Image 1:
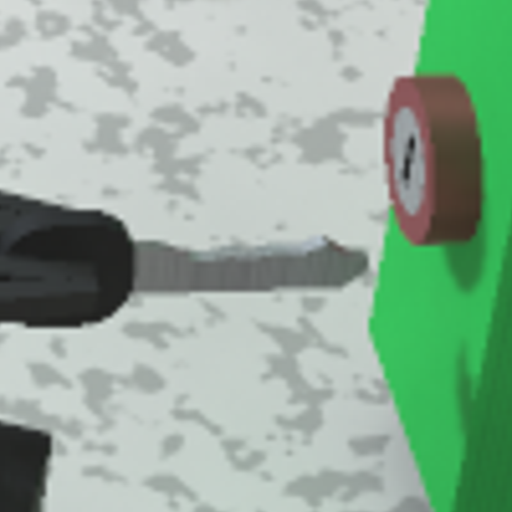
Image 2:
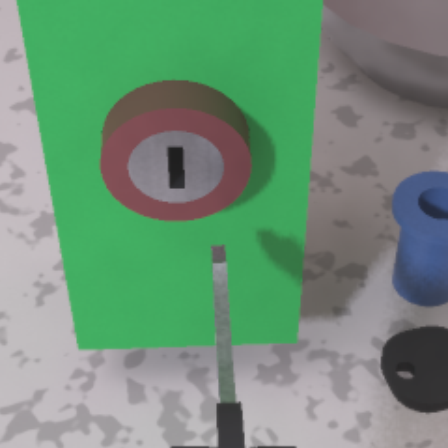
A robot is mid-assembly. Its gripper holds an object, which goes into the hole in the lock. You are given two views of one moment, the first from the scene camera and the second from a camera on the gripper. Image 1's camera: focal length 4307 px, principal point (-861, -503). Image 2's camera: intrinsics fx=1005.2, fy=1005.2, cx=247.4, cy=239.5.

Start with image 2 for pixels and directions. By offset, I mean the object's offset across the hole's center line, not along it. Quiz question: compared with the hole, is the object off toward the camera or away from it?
Away from it
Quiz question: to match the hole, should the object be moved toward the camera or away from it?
Toward it
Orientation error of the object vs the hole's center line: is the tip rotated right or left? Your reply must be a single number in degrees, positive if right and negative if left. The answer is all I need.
-1
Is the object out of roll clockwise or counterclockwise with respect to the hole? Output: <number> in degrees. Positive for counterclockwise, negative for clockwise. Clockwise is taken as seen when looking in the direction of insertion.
1
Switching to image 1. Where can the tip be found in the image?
(366, 260)
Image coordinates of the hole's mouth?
(408, 160)
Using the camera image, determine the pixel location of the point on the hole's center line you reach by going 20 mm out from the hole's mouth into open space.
(256, 164)
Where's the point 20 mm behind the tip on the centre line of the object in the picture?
(214, 264)
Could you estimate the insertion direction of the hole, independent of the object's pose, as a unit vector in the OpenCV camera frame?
[1.00, -0.03, 0.00]
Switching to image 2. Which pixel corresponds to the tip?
(218, 250)
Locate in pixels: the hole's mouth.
(176, 167)
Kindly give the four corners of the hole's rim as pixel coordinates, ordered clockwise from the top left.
(166, 146), (183, 146), (185, 188), (169, 188)
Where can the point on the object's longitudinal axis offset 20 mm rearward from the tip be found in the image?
(224, 355)
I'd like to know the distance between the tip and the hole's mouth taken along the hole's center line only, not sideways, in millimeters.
5.5
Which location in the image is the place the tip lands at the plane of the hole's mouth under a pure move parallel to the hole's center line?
(217, 225)
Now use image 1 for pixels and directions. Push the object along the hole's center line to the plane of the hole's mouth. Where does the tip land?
(407, 258)
